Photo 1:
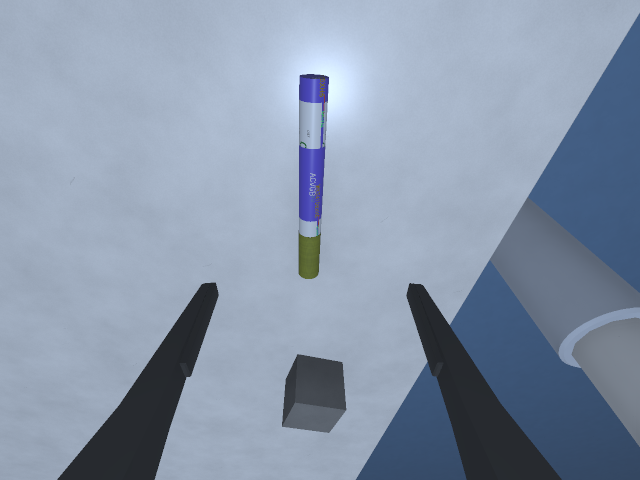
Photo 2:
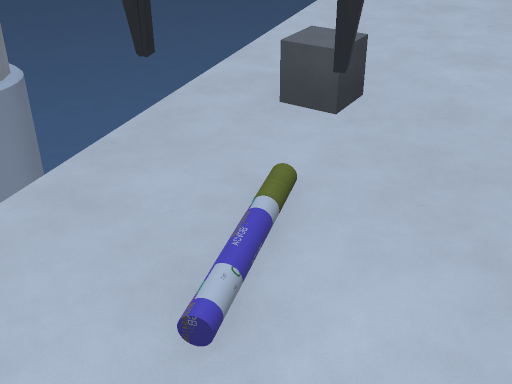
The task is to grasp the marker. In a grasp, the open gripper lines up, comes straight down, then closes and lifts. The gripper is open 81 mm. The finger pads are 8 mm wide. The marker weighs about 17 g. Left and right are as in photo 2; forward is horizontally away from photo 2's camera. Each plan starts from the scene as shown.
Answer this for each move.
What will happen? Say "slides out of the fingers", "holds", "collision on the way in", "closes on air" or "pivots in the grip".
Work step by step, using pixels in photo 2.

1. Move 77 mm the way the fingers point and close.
Open fingertips: (165, 205) and (324, 228)
Their height above the table: 22 mm
Way in: clear.
Between the pads: nothing. They close 6 mm short of it.
Answer: closes on air

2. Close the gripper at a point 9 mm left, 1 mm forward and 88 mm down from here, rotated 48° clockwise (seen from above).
Open fingertips: (194, 196) and (260, 278)
Their height above the table: 11 mm
Way in: clear.
The fingers overlap it by 5 mm from their tips.
They meet a corner or a slope.
That's too steep for friction to hold.
Answer: slides out of the fingers

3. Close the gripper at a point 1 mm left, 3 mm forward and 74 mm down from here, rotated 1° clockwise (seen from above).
Open fingertips: (164, 195) and (321, 219)
Their height above the table: 25 mm
Way in: clear.
Between the pads: nothing. They close 9 mm short of it.
Answer: closes on air
